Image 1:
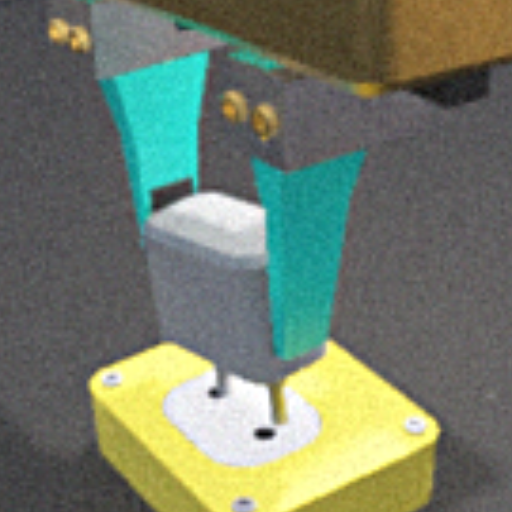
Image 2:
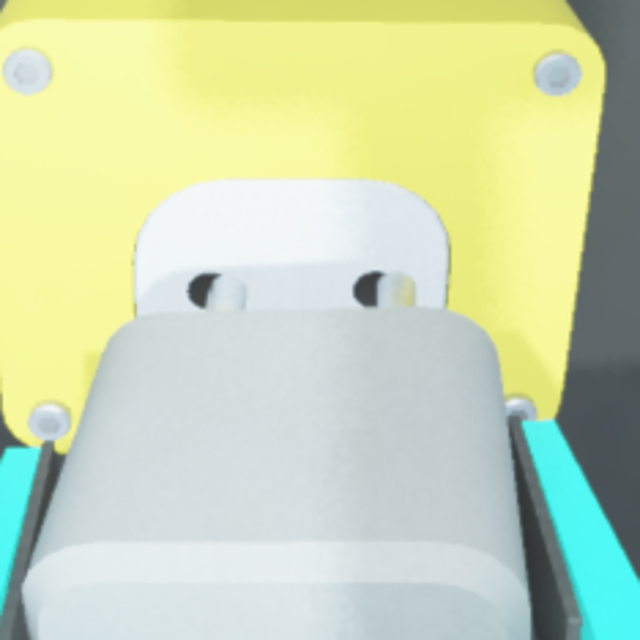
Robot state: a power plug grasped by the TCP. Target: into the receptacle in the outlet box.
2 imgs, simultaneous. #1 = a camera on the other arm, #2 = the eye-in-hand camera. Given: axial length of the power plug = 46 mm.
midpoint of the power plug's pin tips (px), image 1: x=252, y=407
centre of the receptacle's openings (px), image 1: x=240, y=412
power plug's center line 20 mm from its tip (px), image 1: x=241, y=331
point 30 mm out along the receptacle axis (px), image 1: x=235, y=301
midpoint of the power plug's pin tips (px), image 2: x=312, y=286
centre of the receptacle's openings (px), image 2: x=292, y=290
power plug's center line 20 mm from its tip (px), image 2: x=299, y=417
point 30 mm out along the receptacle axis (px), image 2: x=304, y=493
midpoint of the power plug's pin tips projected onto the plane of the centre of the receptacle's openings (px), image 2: x=311, y=276
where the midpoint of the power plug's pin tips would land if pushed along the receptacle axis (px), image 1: x=253, y=414
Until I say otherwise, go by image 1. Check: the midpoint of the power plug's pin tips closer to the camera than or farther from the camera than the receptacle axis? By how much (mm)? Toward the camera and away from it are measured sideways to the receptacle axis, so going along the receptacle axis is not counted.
1 mm closer
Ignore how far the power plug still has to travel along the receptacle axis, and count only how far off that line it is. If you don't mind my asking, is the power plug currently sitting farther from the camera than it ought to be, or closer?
closer
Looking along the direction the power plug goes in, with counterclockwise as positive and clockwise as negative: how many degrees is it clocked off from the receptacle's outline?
6°
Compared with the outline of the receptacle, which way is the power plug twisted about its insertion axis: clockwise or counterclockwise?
It's twisted counterclockwise.
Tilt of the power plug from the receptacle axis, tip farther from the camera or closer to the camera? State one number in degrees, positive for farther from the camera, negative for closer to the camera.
-5
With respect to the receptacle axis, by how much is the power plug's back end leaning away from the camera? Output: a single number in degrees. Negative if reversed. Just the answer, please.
5
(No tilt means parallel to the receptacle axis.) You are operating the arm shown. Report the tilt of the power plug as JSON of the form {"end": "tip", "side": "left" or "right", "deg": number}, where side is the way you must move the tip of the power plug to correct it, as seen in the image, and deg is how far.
{"end": "tip", "side": "left", "deg": 5}
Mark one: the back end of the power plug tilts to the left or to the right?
left
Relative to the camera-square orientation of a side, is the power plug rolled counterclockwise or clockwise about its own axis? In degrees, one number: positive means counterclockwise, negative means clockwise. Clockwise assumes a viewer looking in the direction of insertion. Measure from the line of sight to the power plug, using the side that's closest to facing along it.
36
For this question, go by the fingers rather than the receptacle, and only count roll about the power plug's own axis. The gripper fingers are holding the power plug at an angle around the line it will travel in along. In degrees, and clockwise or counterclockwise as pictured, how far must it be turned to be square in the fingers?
3 degrees, clockwise
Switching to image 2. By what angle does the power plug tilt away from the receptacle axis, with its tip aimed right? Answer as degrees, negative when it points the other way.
7
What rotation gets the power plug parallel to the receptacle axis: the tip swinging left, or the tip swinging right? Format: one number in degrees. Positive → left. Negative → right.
7
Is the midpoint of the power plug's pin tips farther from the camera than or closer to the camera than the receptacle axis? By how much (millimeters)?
2 mm closer
